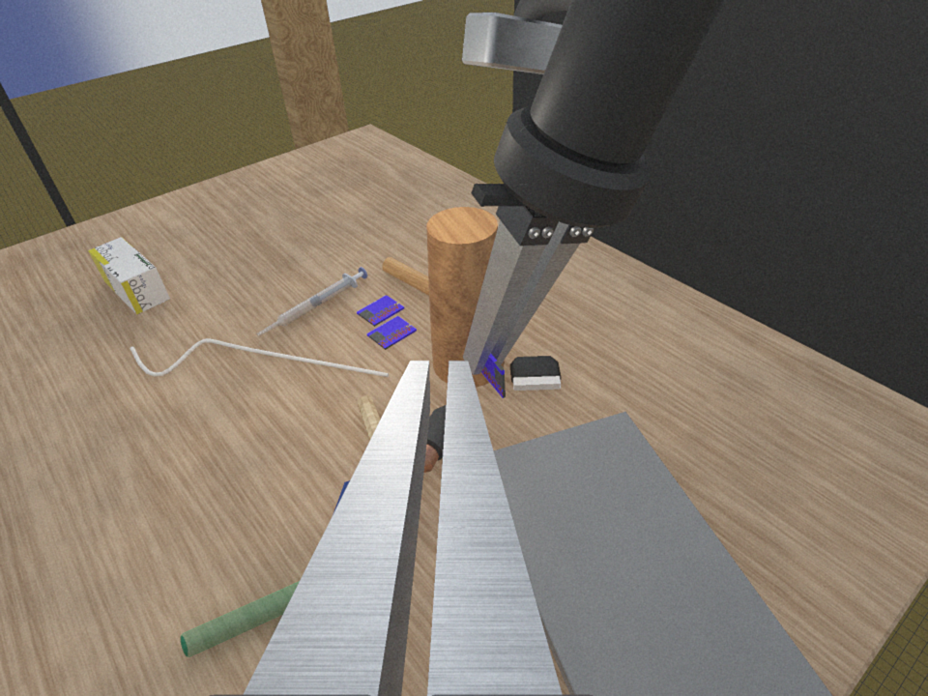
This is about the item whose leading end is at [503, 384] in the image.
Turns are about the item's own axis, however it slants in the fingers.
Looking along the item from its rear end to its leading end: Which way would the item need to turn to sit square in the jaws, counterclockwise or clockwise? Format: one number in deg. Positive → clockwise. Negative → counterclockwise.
-19
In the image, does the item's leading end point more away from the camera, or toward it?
Toward
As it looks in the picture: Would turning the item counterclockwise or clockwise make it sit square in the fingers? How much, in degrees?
19 deg clockwise
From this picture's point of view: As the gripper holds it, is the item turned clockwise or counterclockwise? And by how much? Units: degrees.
19 deg counterclockwise
